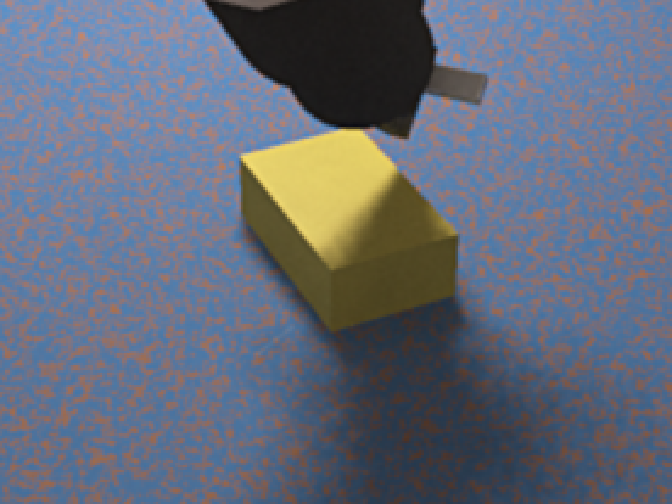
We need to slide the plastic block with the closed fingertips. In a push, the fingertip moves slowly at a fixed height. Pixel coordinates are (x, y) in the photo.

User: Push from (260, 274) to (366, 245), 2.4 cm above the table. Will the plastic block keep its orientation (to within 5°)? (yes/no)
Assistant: no

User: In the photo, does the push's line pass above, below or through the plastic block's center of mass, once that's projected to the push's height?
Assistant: Below it

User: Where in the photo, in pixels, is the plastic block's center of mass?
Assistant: (344, 223)
